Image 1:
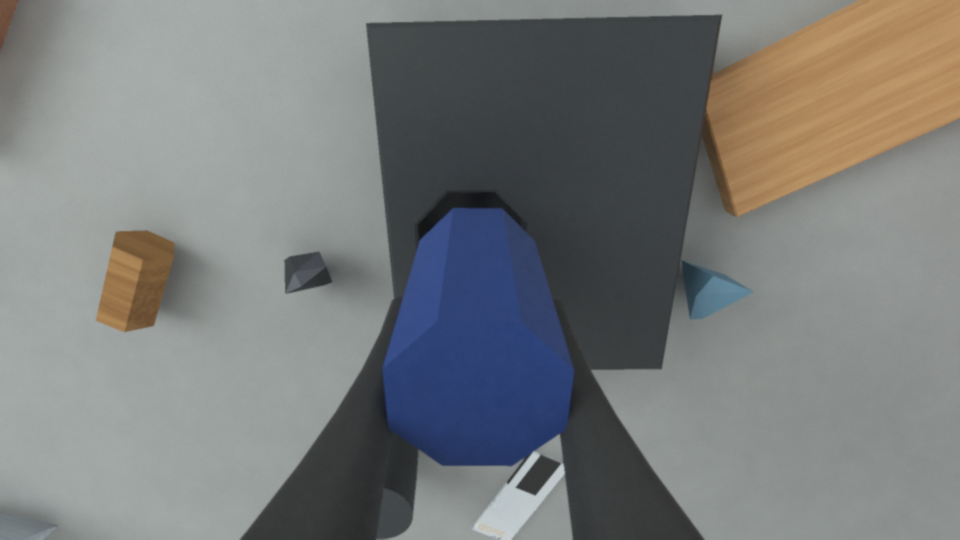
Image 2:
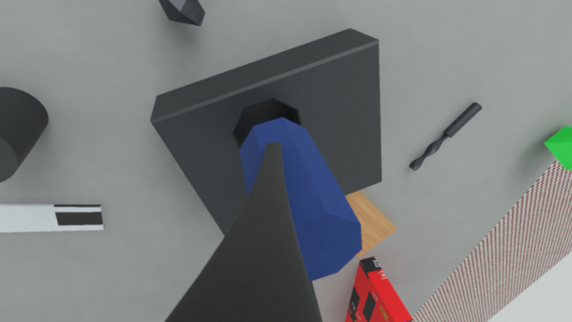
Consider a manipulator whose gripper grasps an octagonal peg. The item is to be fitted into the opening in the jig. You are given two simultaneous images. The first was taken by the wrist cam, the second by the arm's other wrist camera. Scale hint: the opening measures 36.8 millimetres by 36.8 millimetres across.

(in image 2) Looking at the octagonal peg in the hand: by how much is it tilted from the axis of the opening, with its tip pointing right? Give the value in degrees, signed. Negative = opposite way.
3

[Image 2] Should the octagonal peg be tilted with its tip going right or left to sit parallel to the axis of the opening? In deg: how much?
3 degrees left

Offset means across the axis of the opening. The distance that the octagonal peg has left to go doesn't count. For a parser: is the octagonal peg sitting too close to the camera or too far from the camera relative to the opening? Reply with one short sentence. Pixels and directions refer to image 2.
It is too far from the camera.

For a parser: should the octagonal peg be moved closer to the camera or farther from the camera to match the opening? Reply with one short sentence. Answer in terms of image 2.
It should be moved closer to the camera.

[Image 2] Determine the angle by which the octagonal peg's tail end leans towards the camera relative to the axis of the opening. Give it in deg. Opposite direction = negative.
0

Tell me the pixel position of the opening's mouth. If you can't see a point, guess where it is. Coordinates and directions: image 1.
(472, 246)

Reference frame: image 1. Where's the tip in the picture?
(477, 262)

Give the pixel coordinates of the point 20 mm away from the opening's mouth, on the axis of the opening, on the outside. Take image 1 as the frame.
(471, 268)

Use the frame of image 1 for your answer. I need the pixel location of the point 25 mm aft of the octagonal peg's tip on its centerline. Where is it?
(477, 301)

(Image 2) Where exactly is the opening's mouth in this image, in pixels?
(269, 134)

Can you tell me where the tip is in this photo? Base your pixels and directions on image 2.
(276, 150)

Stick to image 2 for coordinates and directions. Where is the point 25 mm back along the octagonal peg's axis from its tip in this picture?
(287, 181)

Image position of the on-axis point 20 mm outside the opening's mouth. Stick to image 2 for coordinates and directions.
(277, 153)

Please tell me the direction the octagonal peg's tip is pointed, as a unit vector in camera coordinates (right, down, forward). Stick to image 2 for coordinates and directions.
[-0.22, -0.59, 0.77]

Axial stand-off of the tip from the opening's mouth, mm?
14.7 mm

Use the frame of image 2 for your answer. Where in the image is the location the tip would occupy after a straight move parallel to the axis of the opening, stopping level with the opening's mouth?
(269, 136)

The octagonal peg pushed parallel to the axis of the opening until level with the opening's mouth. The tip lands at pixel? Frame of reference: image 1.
(477, 246)
